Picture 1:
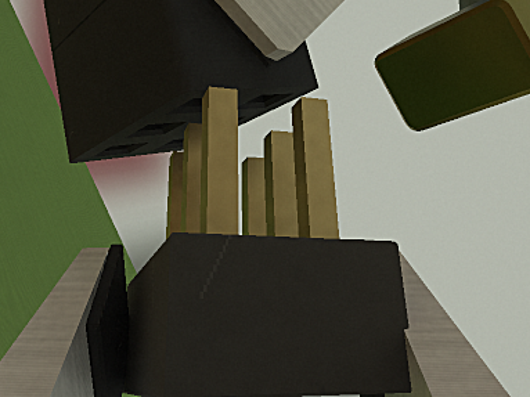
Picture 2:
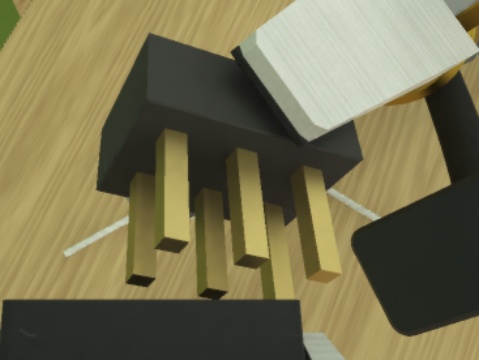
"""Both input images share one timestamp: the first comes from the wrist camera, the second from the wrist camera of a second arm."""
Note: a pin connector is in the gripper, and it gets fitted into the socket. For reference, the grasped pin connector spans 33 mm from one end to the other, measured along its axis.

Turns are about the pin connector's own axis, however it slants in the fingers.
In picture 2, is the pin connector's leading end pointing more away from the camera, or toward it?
Toward
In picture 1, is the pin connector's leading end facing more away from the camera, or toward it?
Away
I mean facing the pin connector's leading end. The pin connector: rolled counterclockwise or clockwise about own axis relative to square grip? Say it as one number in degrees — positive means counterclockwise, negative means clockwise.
+16
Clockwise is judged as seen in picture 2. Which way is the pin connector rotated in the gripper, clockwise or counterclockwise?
Counterclockwise
